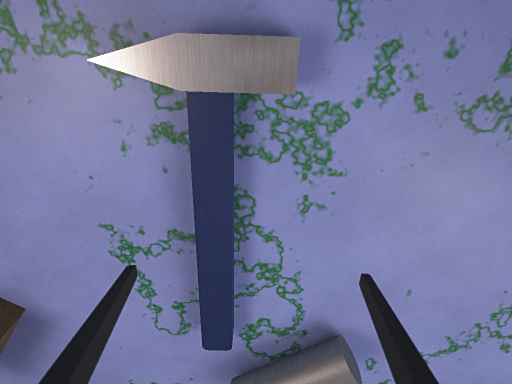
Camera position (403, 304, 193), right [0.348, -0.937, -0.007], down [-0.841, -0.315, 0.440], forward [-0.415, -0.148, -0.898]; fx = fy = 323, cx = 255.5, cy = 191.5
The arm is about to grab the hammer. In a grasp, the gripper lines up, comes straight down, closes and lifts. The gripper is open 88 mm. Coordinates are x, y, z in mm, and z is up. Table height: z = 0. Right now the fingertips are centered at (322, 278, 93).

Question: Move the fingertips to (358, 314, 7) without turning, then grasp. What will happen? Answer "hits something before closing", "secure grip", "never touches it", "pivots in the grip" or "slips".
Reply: secure grip

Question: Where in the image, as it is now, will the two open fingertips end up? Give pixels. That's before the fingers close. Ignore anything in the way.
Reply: (137, 106) and (291, 112)
